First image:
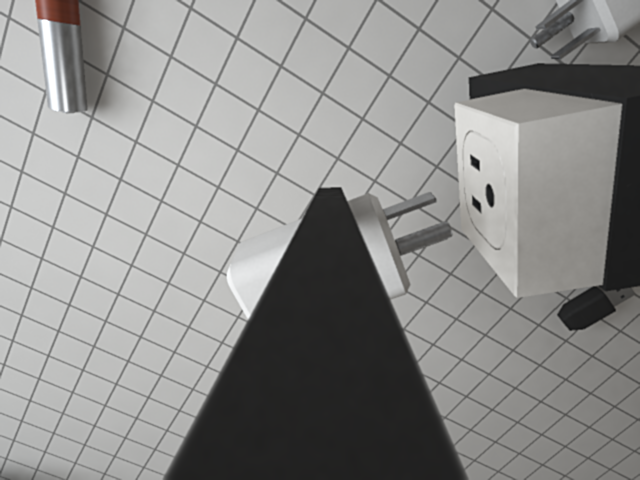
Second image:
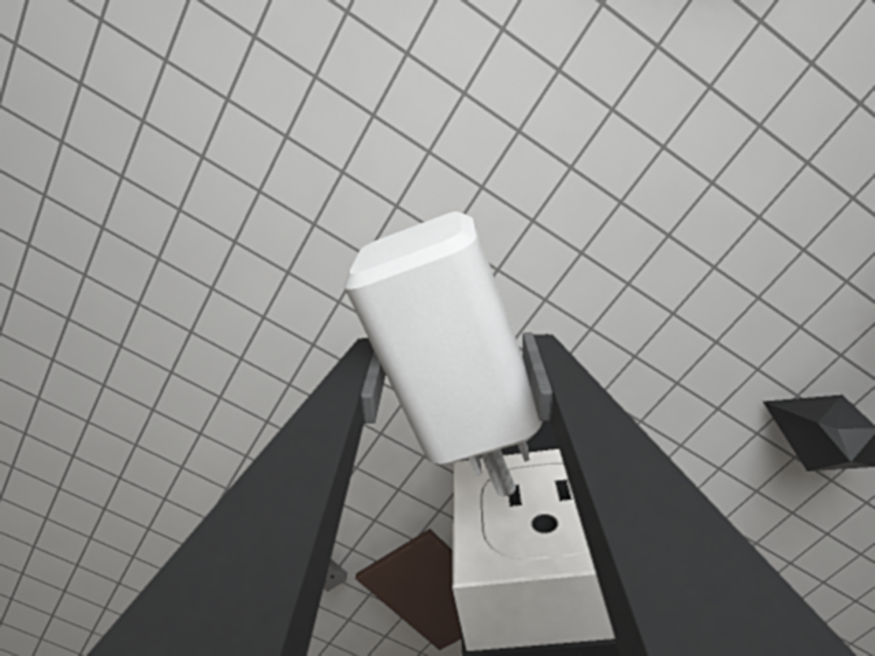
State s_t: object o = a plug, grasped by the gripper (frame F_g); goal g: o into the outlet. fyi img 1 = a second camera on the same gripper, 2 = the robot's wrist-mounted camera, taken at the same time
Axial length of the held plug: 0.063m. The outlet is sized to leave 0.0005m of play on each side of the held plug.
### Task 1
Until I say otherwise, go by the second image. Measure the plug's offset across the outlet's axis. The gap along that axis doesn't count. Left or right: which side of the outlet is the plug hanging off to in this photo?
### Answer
left
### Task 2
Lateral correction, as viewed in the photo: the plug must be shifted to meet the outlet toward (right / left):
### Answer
Right
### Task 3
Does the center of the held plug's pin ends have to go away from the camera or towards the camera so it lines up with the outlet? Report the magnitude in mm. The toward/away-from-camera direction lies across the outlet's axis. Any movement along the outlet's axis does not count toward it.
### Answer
towards, 1 mm
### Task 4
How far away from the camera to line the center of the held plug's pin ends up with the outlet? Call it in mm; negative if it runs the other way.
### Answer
-1
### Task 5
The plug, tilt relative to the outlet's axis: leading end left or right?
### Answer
right
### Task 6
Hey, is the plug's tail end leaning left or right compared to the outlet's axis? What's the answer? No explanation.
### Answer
left
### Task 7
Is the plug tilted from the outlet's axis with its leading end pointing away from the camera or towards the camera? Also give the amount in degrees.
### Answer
away, 1 deg
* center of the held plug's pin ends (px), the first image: (444, 221)
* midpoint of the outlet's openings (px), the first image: (482, 189)
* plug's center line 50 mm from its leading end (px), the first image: (288, 277)
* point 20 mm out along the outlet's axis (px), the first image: (410, 201)
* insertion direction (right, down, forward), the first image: [0.98, -0.17, -0.09]
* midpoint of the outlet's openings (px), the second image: (541, 506)
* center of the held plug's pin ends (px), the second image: (504, 474)
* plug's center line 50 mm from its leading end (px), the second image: (430, 298)
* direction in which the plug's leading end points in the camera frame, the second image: [0.36, 0.85, 0.38]
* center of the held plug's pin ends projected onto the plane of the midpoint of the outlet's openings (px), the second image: (509, 508)
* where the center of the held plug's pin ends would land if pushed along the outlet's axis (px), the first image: (481, 214)
